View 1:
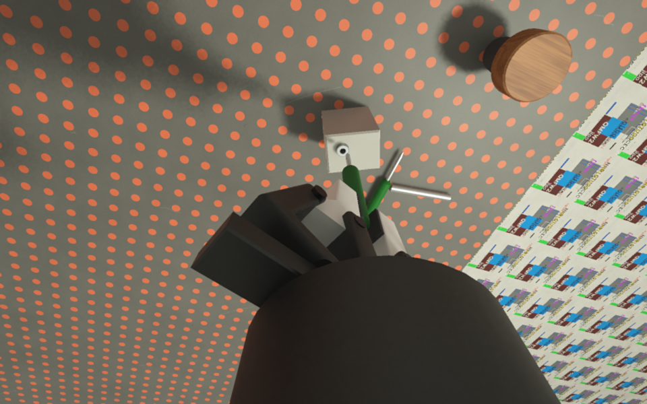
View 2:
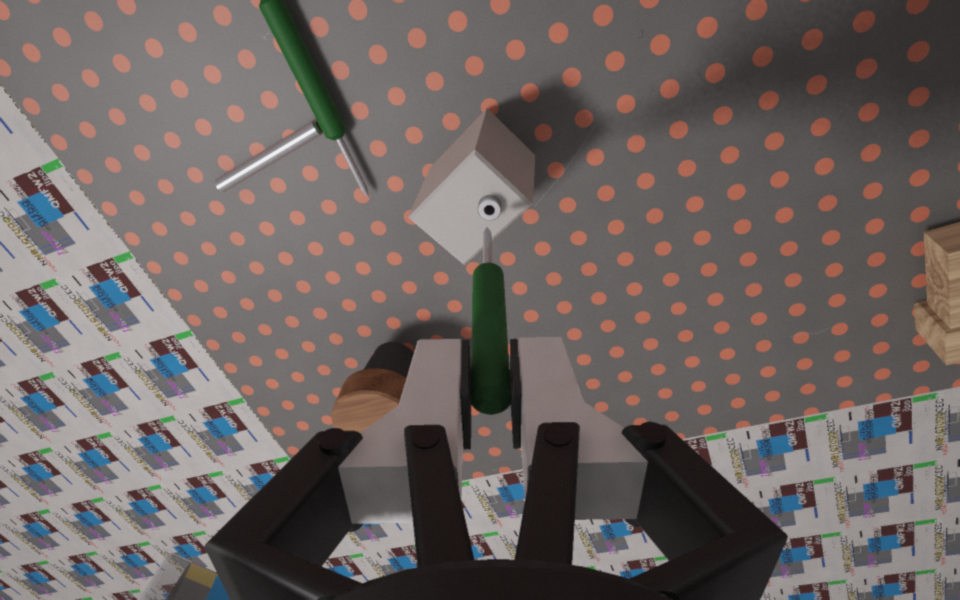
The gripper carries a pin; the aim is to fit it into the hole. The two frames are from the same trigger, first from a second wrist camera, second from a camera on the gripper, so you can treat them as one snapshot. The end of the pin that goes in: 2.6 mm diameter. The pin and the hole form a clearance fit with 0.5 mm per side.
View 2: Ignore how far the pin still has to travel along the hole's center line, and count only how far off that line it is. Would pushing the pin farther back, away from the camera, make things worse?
Yes
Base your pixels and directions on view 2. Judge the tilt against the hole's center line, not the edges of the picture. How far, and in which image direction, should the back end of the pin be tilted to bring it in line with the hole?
6° to the left
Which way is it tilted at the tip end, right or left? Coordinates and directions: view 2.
left
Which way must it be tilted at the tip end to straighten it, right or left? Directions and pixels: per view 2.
right
